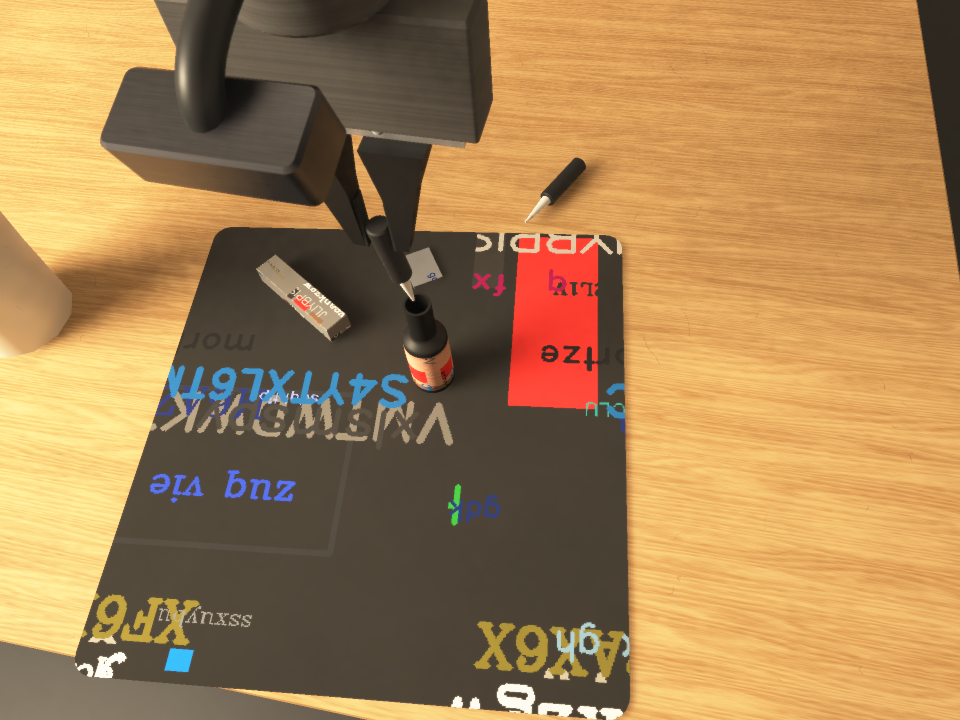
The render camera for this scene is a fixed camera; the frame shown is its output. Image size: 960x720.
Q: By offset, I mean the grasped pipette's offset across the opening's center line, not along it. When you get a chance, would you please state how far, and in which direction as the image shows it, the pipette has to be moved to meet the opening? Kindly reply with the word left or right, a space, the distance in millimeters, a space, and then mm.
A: right 1 mm

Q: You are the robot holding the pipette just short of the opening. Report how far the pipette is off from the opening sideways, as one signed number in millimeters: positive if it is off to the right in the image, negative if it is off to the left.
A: -1 mm

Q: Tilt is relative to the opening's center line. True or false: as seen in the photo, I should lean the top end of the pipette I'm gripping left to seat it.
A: False

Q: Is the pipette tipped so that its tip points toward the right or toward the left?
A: Its tip points toward the right.

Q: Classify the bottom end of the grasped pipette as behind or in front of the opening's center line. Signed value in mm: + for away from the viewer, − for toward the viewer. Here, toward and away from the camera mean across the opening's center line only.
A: -1

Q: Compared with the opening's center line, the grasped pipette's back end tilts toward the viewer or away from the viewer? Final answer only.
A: toward

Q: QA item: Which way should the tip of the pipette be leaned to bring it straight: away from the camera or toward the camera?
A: The tip should be leaned 3.0° toward the camera.
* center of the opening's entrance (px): [416, 304]
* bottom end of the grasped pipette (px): [413, 299]
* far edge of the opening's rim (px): [414, 294]
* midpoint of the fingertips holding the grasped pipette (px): [383, 243]
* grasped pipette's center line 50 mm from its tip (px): [391, 254]
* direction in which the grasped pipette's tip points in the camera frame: [0.16, 0.43, 0.89]
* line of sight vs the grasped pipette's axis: 33.6°
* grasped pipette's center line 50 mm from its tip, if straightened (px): [400, 247]
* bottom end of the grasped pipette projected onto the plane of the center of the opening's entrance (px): [414, 305]
